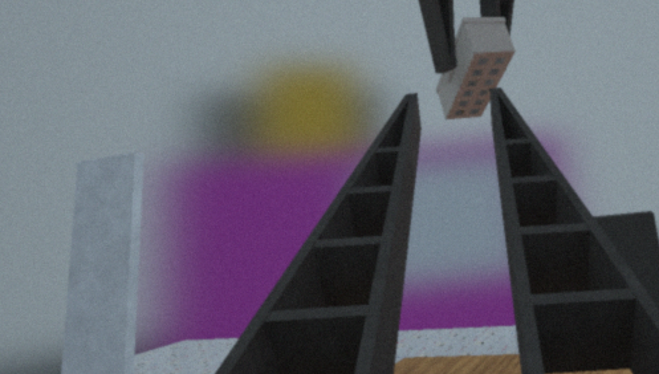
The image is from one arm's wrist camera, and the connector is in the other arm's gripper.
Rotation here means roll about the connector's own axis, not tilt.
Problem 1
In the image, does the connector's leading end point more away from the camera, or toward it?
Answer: toward

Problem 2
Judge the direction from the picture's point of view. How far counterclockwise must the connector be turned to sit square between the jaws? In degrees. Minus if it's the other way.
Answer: -8
